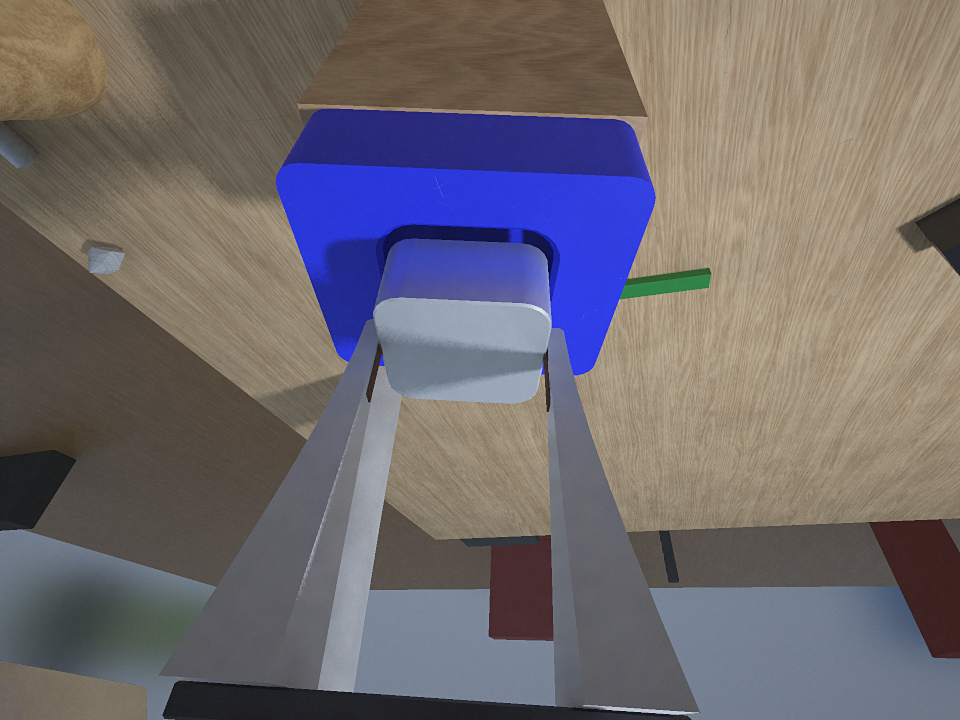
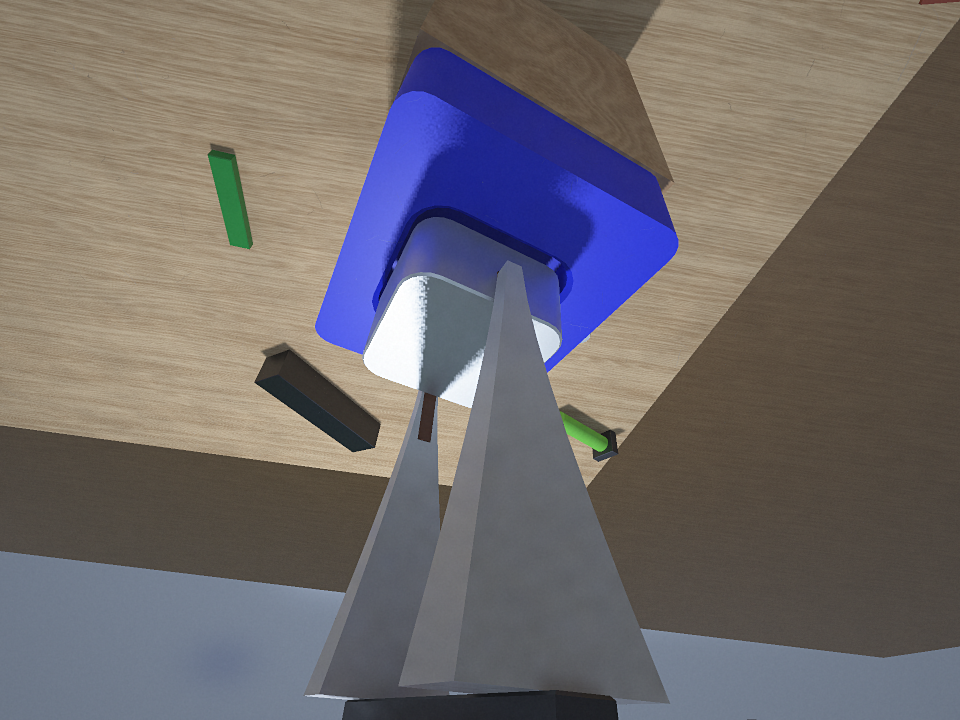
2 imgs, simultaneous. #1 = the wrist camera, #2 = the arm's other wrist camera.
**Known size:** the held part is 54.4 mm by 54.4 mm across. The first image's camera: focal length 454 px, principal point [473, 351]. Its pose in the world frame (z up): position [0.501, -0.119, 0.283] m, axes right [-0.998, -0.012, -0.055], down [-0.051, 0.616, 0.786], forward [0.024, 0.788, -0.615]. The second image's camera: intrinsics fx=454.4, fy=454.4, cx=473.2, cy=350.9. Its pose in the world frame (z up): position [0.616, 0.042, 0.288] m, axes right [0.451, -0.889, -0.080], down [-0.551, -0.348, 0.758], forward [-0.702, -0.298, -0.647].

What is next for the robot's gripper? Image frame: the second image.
It's lined up and straight, so slide it straight in.
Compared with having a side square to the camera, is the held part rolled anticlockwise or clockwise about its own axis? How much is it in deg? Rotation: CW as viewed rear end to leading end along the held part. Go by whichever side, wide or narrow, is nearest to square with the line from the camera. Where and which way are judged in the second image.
Clockwise, 20 deg
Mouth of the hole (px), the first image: [467, 295]
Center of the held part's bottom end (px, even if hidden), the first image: [467, 298]
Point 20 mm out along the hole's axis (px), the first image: [463, 337]
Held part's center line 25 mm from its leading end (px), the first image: [463, 351]
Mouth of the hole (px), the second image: [468, 296]
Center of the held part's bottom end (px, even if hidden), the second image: [465, 295]
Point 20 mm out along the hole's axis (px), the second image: [462, 335]
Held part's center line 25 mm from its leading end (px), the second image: [457, 346]
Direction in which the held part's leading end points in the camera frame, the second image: [0.08, -0.76, 0.65]
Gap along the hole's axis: 0 mm
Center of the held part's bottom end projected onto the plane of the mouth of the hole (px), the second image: [465, 295]
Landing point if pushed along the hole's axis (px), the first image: [467, 298]
